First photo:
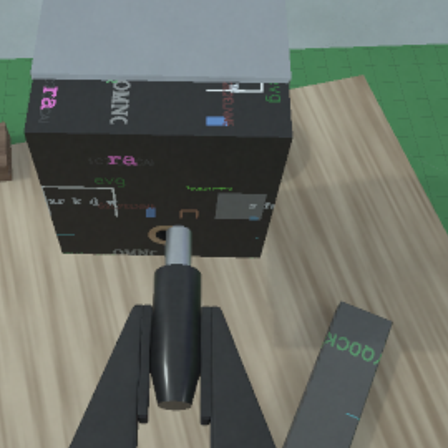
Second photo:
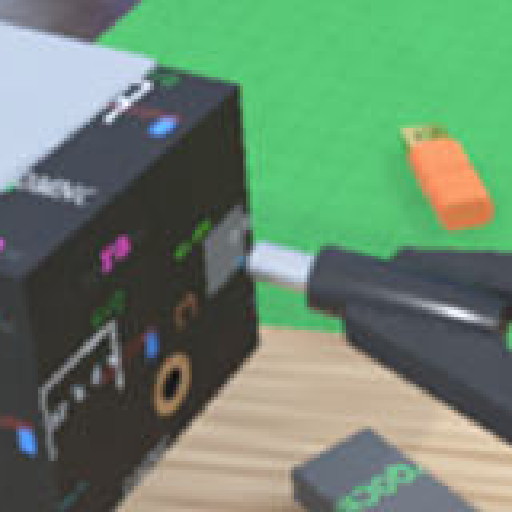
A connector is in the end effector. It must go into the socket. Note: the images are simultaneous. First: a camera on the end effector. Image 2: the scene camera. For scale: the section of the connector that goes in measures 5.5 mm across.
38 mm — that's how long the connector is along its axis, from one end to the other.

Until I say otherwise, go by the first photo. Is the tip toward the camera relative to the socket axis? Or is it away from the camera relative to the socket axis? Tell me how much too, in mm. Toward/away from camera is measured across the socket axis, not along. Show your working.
The first photo: tip at (178, 229), socket at (166, 235)
The second photo: tip at (252, 259), socket at (172, 384)
Let g be the gap along the axis, d the offset away from the first photo's camera, and s the offset to the right in the first photo
s ≈ 2.9 mm
In the first photo it looks -1.2 mm out along the axis: 0.85 g + 0.52 d - 0.01 s = -1.2
In the second photo it looks -20.2 mm across the axis (down is positive): 0.72 d - 0.69 s = -20.2
Solving: g = 14.1 mm, d = -25.3 mm
=> 25.3 mm toward
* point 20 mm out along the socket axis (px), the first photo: (164, 304)
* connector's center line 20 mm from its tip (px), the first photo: (176, 315)
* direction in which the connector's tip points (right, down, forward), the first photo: [0.03, -0.90, 0.43]
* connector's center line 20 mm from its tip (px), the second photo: (379, 293)
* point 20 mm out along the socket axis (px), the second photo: (287, 420)
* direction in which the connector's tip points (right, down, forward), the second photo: [-0.91, -0.24, 0.34]
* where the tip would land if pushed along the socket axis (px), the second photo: (167, 235)
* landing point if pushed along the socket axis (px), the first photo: (180, 175)
